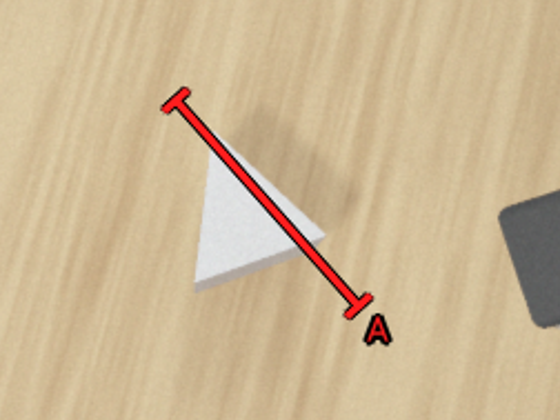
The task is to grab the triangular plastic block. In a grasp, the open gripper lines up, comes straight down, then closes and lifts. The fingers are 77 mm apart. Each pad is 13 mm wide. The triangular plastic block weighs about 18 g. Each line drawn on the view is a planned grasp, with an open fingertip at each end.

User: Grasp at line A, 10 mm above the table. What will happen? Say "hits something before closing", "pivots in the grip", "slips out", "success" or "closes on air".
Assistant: success
